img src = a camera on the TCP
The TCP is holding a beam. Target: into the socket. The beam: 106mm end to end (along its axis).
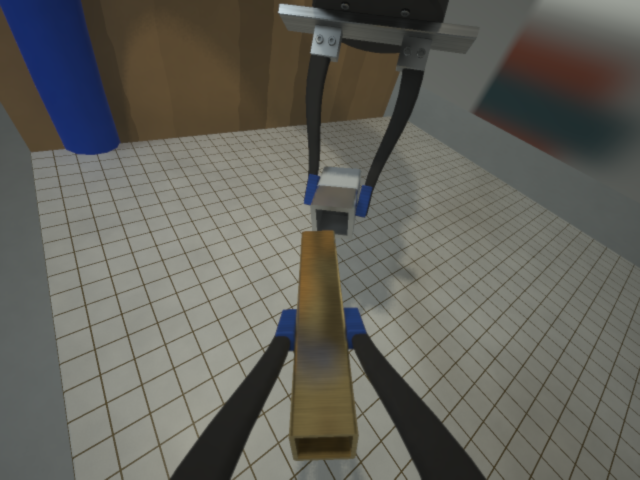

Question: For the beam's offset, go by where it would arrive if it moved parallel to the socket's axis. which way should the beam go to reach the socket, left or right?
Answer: right
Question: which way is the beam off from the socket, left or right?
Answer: left
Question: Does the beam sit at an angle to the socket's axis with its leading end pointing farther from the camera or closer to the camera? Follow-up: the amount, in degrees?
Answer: farther, 15.4°
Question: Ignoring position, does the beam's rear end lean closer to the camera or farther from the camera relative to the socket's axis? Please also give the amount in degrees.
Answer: closer, 15.4°
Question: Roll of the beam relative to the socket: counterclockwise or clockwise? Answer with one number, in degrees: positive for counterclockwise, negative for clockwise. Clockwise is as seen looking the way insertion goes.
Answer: 0.0
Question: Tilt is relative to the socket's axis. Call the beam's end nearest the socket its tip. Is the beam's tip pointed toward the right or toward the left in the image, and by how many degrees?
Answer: Toward the left, 10.2°
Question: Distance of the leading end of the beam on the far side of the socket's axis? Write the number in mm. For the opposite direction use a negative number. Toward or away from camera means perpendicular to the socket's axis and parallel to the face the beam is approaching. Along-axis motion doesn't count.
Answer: 1.0
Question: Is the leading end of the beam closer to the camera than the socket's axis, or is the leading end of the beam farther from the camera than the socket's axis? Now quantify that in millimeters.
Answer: farther, 1.0 mm
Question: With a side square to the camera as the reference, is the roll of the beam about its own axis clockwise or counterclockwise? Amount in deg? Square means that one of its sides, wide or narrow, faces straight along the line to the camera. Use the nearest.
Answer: 0.0°
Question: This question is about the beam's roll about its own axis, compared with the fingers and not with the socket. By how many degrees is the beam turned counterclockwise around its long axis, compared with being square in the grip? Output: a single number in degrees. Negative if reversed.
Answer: 0.0
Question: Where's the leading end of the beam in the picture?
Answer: [318, 244]
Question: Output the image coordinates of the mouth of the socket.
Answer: [332, 222]
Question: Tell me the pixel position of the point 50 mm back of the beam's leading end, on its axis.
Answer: [320, 306]
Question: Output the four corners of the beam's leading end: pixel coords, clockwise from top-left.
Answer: [301, 231], [334, 230], [334, 256], [303, 257]
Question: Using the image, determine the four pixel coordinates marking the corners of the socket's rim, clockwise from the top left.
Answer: [315, 209], [348, 212], [347, 235], [317, 232]
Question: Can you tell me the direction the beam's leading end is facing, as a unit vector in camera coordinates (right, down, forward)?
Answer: [-0.02, -0.57, 0.82]
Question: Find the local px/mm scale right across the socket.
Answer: 1.5
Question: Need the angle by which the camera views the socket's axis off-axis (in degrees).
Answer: 44.9°
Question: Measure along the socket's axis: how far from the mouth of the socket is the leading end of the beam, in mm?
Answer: 20.3 mm
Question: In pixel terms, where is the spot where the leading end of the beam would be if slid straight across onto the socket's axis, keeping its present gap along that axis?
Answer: [326, 245]
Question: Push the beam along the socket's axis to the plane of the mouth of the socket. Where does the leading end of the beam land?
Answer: [324, 222]
